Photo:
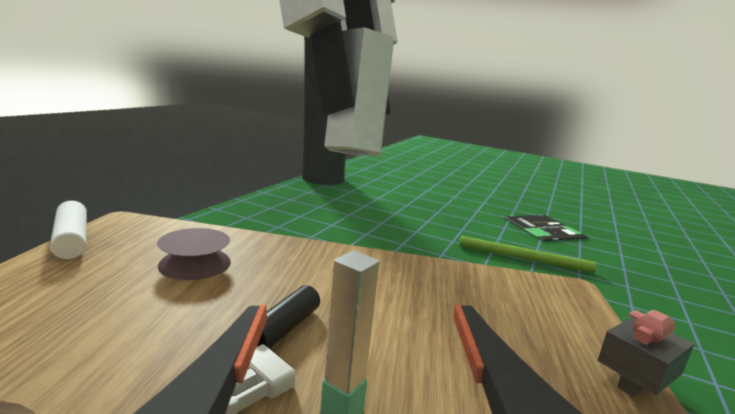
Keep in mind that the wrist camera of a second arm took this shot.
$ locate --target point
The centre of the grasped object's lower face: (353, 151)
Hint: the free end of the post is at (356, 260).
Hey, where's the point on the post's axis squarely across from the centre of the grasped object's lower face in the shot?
(365, 171)

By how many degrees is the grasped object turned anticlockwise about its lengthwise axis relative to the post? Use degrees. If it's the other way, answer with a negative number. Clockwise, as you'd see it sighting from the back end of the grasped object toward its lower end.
0

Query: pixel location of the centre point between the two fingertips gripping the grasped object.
(358, 114)

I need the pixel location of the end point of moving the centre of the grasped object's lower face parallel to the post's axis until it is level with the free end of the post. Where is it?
(346, 228)

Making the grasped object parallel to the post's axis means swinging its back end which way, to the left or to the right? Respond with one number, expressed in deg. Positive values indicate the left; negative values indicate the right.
+1

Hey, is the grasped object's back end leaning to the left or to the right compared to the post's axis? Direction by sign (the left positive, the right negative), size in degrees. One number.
-1

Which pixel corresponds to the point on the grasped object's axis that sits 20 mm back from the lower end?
(358, 103)

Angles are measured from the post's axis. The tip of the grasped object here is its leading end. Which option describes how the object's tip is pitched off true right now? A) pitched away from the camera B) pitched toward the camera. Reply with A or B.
B

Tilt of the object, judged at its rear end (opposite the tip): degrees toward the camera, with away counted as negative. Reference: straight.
-18°

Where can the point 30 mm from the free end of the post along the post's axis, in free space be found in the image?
(364, 182)

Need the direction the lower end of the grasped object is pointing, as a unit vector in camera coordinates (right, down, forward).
[-0.12, 0.99, 0.01]

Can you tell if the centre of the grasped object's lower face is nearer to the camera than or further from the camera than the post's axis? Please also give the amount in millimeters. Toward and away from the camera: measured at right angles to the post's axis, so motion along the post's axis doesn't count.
30.3 mm further

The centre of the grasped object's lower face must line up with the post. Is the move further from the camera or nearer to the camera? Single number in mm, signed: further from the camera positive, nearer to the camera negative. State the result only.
-30.3

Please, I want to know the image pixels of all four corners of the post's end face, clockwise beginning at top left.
(332, 260), (353, 250), (380, 260), (360, 271)

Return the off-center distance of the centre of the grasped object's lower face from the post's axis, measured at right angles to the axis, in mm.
30.8
